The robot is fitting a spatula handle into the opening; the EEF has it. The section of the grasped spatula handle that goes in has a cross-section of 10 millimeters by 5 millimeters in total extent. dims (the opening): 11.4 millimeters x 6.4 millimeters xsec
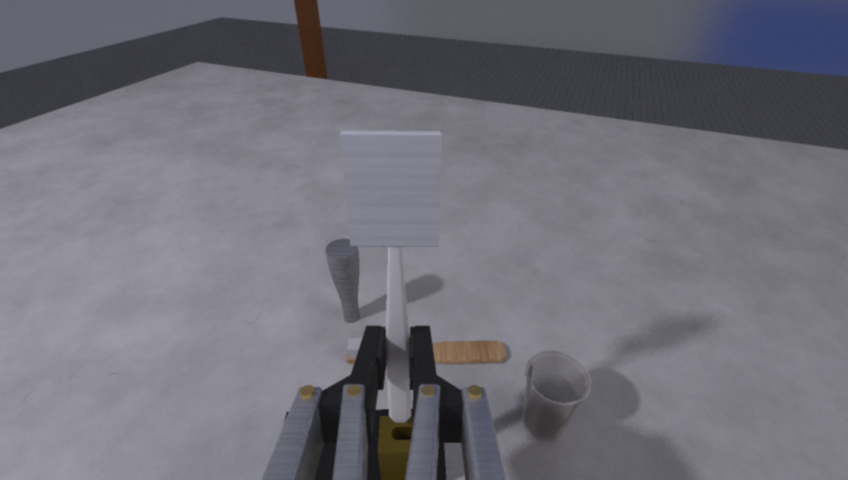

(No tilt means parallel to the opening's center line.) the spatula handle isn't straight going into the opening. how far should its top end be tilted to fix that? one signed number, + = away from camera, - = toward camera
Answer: -5.8°

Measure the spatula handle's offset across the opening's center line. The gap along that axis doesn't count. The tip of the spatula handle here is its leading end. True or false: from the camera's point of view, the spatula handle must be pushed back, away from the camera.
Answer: False

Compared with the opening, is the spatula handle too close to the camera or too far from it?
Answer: Too far

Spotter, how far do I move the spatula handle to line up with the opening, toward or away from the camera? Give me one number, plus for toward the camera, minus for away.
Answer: +3.3 mm

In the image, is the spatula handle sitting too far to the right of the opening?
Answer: No

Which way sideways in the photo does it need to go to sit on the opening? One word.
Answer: right

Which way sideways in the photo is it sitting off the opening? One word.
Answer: left
